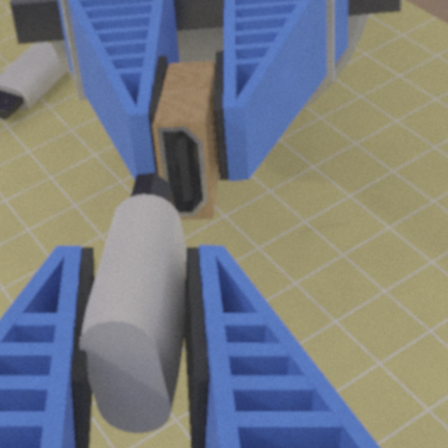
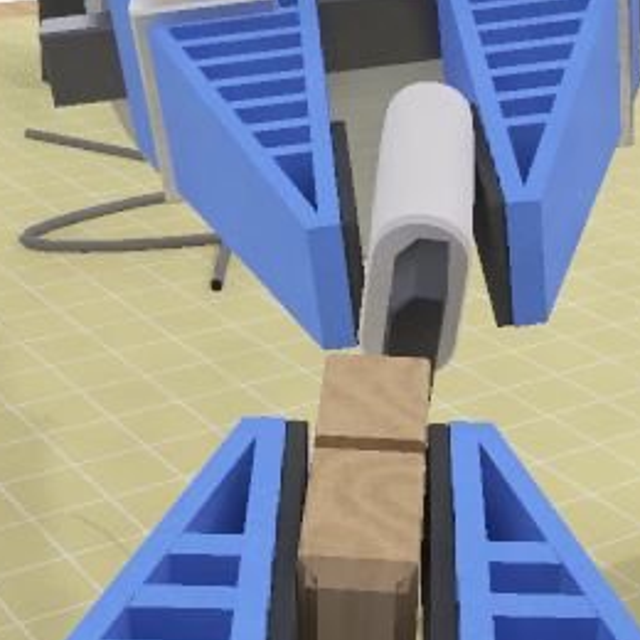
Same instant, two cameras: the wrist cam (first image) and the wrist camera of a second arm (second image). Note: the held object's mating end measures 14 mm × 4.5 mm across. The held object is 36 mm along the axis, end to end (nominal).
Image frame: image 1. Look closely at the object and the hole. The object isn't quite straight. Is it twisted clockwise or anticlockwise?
anticlockwise
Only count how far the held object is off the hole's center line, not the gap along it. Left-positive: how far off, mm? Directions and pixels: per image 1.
2 mm
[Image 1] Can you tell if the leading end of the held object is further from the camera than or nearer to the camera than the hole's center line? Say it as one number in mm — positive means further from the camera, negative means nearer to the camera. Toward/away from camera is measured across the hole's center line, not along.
1
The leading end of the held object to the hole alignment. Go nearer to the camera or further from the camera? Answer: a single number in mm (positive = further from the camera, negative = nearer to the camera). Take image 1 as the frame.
-1
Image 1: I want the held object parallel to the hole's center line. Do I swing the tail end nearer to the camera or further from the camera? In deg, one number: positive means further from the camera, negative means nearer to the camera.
1
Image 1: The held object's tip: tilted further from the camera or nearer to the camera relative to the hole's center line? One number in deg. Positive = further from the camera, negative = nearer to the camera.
1
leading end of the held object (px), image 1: (161, 213)
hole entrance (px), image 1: (184, 172)
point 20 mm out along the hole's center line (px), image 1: (170, 245)
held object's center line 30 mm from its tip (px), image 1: (132, 347)
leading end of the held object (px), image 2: (409, 362)
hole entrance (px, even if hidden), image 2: (375, 445)
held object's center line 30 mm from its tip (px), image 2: (421, 184)
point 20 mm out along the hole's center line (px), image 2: (388, 305)
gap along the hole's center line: 12 mm
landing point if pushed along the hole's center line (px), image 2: (404, 447)
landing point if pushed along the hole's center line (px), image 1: (169, 173)
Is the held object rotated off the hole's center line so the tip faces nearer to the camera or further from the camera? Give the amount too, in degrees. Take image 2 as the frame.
further, 1°
